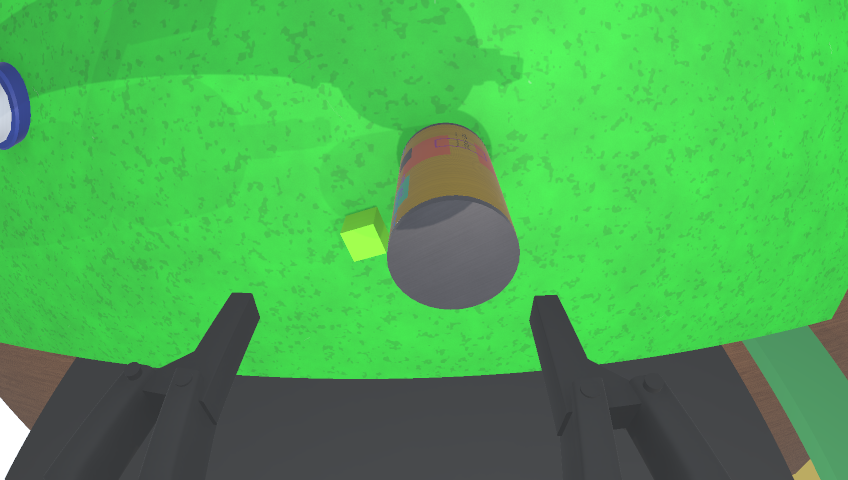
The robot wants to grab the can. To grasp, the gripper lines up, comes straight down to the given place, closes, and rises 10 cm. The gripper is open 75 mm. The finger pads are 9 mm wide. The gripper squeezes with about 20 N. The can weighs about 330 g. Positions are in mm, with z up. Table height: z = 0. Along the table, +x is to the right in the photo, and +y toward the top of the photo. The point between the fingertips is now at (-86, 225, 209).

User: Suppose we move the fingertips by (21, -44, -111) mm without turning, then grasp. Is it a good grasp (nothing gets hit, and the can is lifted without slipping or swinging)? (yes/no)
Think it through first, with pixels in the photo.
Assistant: Open fingertips: (379, 232) and (517, 232)
Their height above the table: 98 mm
Way in: clear.
The fingers overlap it by 24 mm from their tips.
Width at the pads: 65 mm
Once gripped, the pads press on it head-on.
Weight: about 330 g
Center of mass: (448, 202), 1 mm horizontally from the middle of where it's gripped
The pads can hold that.
Answer: yes

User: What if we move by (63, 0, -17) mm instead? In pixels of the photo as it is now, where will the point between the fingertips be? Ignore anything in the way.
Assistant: (599, 270)

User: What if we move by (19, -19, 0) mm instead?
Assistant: (458, 359)
